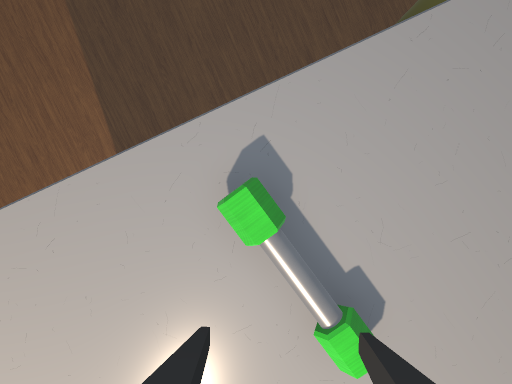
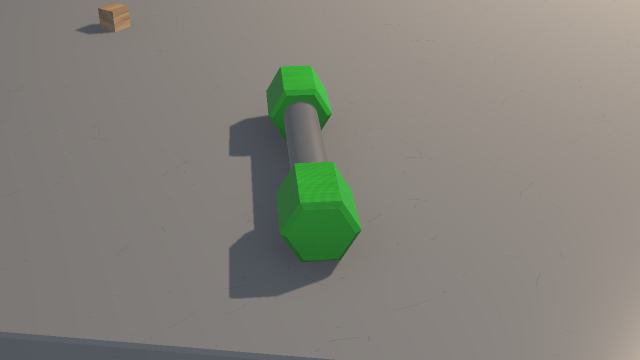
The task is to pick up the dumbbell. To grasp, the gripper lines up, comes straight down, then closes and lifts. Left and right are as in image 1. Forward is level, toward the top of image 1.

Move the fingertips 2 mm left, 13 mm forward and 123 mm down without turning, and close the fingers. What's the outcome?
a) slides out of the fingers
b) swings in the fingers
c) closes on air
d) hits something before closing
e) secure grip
c
